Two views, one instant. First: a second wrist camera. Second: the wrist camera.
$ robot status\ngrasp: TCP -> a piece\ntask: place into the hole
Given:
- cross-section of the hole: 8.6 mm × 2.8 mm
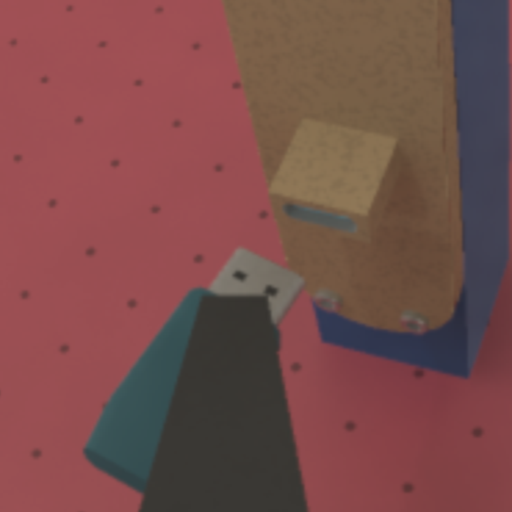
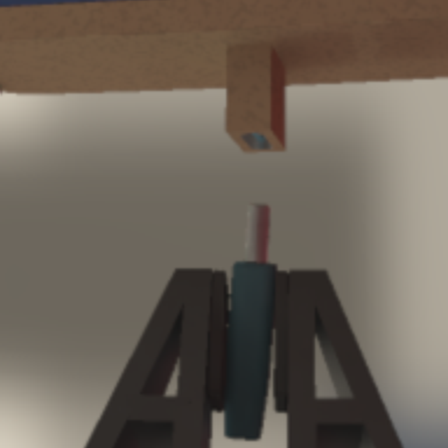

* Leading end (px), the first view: (271, 266)
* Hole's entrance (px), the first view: (319, 217)
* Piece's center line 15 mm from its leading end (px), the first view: (195, 375)
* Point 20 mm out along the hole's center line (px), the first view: (248, 377)
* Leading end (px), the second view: (260, 205)
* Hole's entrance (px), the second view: (256, 141)
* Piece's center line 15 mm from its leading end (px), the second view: (251, 329)
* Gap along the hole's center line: 0.007 m
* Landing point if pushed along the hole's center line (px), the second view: (260, 146)
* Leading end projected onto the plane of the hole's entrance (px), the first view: (296, 212)

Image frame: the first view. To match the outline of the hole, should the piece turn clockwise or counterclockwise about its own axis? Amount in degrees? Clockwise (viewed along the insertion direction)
8° counterclockwise

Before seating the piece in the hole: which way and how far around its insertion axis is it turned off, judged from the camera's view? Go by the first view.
clockwise 8°

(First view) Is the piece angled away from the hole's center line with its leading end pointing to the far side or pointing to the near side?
Far side

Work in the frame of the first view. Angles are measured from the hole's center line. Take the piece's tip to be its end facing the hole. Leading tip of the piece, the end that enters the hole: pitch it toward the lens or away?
Toward the lens

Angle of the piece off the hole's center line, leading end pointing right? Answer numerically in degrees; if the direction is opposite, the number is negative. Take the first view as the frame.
9

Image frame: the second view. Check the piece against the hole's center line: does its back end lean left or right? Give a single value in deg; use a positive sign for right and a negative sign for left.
-4

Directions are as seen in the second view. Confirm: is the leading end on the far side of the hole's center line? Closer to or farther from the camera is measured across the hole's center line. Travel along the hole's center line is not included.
Yes

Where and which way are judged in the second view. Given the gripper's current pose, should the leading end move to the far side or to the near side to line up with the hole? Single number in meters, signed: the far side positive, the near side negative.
-0.003
